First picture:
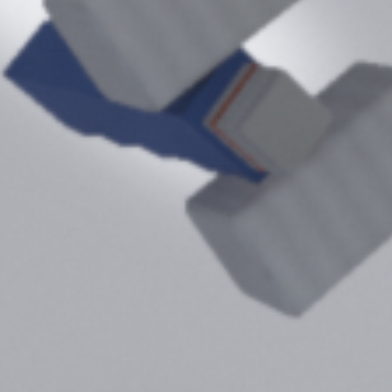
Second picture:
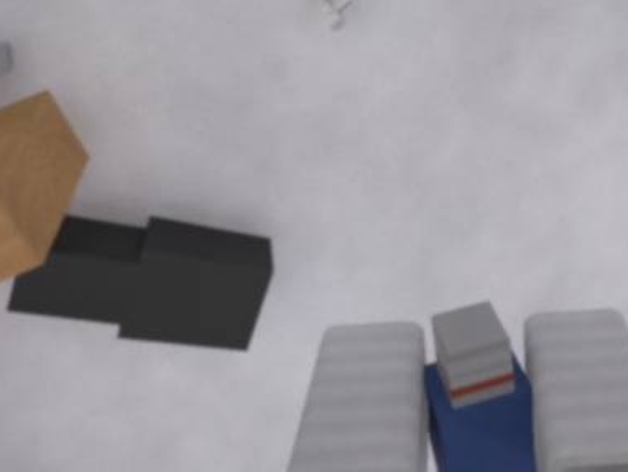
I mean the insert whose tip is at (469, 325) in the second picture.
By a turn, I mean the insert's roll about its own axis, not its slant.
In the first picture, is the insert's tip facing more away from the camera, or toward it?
toward
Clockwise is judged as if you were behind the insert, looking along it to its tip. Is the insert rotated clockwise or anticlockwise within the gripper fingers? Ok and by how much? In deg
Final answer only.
clockwise, 15 degrees
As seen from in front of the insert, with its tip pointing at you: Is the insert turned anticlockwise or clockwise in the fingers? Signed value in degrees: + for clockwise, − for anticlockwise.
-15
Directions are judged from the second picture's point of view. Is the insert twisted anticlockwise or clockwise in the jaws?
anticlockwise
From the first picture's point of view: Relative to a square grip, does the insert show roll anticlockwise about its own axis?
yes
